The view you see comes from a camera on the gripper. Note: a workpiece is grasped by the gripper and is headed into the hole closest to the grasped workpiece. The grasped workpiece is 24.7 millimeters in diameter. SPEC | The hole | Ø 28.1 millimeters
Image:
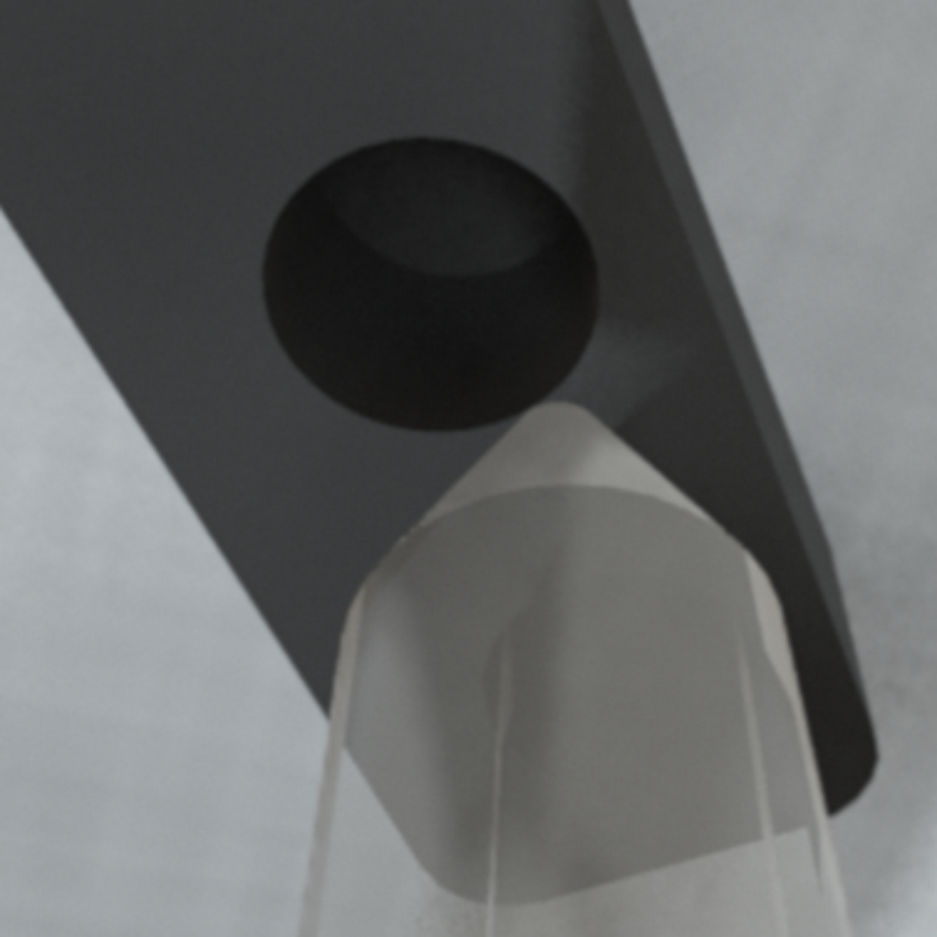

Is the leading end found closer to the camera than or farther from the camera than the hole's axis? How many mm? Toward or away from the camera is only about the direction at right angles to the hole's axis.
Closer, 4.0 mm
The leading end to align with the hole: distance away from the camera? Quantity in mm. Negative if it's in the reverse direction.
+4.0
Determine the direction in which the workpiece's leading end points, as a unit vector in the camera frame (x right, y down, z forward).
[-0.08, -0.52, 0.85]
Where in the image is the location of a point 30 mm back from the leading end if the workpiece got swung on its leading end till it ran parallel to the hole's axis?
(555, 767)
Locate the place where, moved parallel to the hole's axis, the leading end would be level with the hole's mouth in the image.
(559, 261)
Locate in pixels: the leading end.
(557, 440)
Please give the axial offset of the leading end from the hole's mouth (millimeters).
26.7 mm
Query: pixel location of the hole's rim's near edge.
(442, 137)
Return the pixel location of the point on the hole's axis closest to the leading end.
(403, 477)
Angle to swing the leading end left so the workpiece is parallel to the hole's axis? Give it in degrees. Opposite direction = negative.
-1
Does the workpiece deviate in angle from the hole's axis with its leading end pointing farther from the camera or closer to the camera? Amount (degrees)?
0°
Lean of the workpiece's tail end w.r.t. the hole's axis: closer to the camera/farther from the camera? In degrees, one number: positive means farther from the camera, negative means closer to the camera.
0
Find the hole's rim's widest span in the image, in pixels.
339 px
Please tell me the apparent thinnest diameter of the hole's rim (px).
293 px
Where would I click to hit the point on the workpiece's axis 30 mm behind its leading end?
(569, 768)
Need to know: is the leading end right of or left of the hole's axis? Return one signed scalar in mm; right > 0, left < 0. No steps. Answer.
+10.2
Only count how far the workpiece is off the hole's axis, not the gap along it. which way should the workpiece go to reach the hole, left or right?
left
